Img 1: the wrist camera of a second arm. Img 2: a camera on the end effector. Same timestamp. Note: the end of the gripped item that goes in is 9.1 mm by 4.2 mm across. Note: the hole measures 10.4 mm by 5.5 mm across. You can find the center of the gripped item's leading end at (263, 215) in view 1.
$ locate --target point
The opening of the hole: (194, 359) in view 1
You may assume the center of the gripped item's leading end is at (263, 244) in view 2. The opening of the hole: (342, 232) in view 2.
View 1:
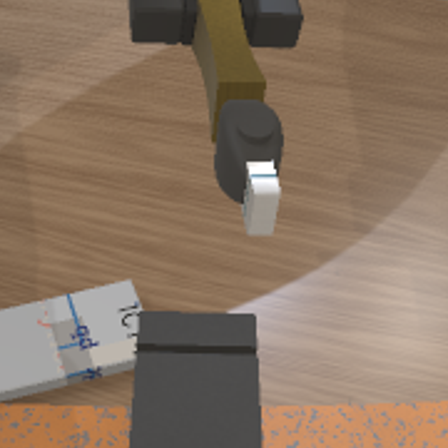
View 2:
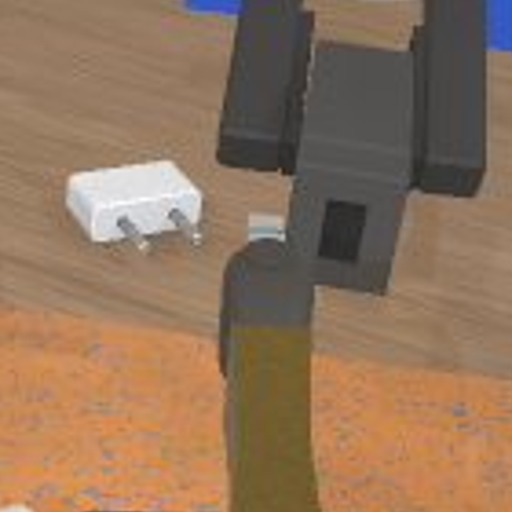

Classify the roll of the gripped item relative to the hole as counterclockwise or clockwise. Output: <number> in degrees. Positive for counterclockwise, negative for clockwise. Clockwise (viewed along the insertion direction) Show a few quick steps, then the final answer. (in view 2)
Across its tip, its midline runs from (247, 243) to (279, 245)
Matched to the hole, that would run from (247, 242) to (279, 245)
So it's rolled about 2° counterclockwise
So: 2
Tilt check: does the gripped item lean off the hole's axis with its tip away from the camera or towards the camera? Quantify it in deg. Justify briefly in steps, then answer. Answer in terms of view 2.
Tip at (263, 244)
30 mm back along its center line: (267, 396)
If it were straight, that would be at (231, 408)
The difference has a component of 15.5 px towards the camera
At about 6.66 px/mm, that's 15.5 / 6.66 = 2.3 mm
Its tail end leans asin(2.3 / 30) = 4° that way, so its tip points away from the camera
So: Away, 4°
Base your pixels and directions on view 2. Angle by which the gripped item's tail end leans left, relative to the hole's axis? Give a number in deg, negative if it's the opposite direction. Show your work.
Tip at (263, 244)
30 mm back along its center line: (267, 396)
If it were straight, that would be at (231, 408)
The difference has a component of 34.0 px right
At about 9.36 px/mm, that's 34.0 / 9.36 = 3.6 mm
Its tail end leans asin(3.6 / 30) = 7° that way, so its tip points left
So: -7
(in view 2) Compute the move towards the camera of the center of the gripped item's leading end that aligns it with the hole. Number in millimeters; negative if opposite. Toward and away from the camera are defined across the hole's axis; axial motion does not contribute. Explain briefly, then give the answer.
View 2: tip at (263, 244), hole at (342, 232)
View 1: tip at (263, 215), hole at (194, 359)
Let g be the gap along the axis, d the offset away from view 2's camera, and s the offset to the right in view 2
s ≈ -10.2 mm
In view 2 it looks 2.5 mm out along the axis: 0.59 g + 0.81 d + 0.04 s = 2.5
In view 1 it looks 22.7 mm out along the axis: 0.75 g - 0.66 d + 0.03 s = 22.7
Solving: g = 20.6 mm, d = -11.4 mm
So: -11.4
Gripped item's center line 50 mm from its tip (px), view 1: (220, 43)
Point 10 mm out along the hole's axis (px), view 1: (195, 311)
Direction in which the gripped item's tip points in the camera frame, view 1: [0.07, 0.68, -0.73]
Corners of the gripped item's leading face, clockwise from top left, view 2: (250, 214), (282, 215), (276, 273), (245, 271)
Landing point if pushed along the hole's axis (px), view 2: (280, 156)
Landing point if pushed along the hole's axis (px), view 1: (271, 308)
